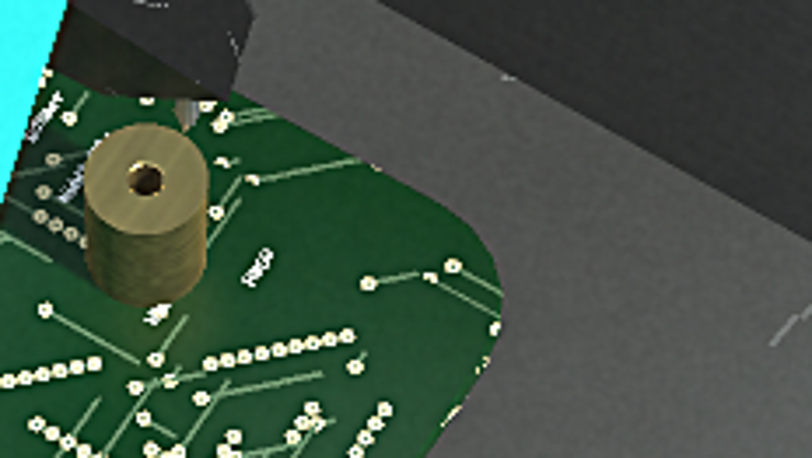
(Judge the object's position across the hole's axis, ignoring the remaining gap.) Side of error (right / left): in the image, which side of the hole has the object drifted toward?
Right
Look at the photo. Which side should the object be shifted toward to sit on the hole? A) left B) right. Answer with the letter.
A
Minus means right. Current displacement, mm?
-3 mm
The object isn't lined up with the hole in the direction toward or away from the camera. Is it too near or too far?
Too near
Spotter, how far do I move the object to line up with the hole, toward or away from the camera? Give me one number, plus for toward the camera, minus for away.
-1 mm
